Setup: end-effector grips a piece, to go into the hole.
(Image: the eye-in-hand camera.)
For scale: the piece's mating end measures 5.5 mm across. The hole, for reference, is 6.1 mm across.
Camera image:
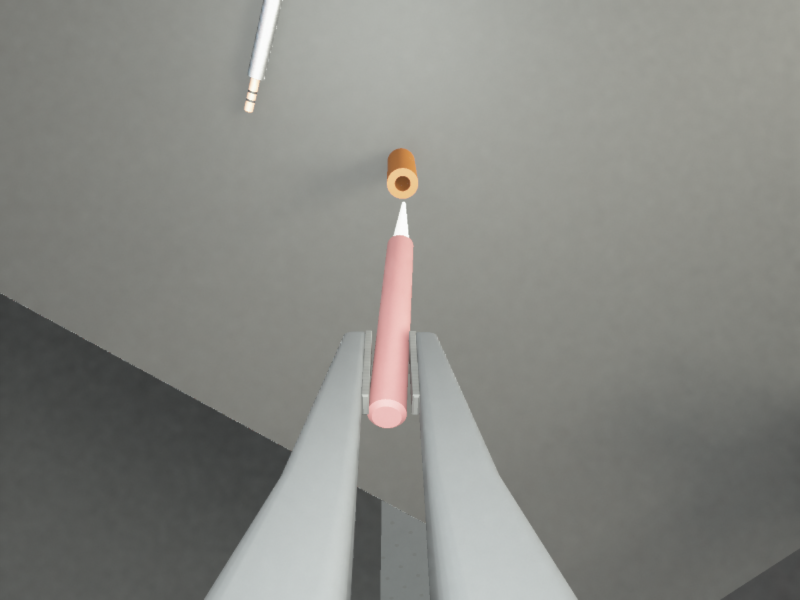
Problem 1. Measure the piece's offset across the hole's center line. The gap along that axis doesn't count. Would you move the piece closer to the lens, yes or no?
Yes
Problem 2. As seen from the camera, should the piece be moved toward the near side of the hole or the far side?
near
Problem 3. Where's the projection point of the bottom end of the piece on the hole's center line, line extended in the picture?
[403, 199]
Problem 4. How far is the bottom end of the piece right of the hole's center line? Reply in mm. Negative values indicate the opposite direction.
-0.2
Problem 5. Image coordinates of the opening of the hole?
[402, 183]
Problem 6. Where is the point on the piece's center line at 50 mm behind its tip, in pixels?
[397, 276]
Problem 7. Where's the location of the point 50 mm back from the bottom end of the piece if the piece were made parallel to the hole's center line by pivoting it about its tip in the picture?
[407, 259]
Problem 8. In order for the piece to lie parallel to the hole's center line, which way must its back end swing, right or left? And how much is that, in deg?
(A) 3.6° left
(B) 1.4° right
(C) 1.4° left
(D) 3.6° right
D
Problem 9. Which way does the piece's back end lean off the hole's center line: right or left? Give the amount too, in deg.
left, 3.6°
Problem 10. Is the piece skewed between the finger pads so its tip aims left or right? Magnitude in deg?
right, 3.0°
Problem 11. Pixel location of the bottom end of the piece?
[403, 203]
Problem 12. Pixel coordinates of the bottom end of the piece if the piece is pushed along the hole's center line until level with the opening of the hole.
[402, 186]
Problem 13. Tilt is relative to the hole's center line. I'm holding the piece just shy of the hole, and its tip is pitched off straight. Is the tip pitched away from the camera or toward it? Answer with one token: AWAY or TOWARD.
TOWARD
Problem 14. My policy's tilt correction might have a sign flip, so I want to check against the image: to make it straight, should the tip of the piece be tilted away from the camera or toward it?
The tip should be tilted away from the camera.
